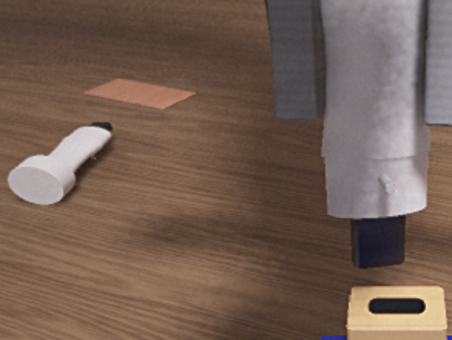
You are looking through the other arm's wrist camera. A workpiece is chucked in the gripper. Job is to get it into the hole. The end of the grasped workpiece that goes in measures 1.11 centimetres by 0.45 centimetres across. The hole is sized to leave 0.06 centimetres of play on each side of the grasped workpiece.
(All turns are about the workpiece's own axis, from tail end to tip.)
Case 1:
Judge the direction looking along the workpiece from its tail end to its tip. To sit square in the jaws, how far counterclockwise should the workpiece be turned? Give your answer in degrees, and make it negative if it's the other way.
-21
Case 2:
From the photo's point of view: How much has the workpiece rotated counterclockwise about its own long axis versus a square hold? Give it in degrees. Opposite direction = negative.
21
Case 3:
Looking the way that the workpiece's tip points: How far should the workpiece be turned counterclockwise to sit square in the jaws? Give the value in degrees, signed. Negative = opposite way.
-21
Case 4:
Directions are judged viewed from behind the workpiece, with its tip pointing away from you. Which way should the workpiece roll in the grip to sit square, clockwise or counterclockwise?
clockwise
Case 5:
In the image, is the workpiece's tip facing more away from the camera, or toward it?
away
